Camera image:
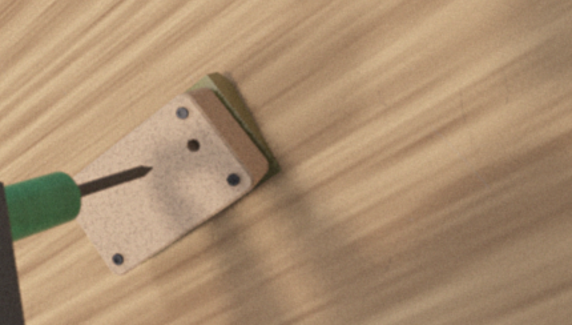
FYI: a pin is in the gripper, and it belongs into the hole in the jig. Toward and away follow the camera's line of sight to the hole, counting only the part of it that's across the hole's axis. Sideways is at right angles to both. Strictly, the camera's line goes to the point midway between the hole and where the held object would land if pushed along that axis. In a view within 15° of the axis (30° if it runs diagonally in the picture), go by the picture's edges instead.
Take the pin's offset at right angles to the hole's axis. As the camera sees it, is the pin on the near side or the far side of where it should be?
the near side
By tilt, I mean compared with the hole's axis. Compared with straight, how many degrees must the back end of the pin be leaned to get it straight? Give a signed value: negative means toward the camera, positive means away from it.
-15°
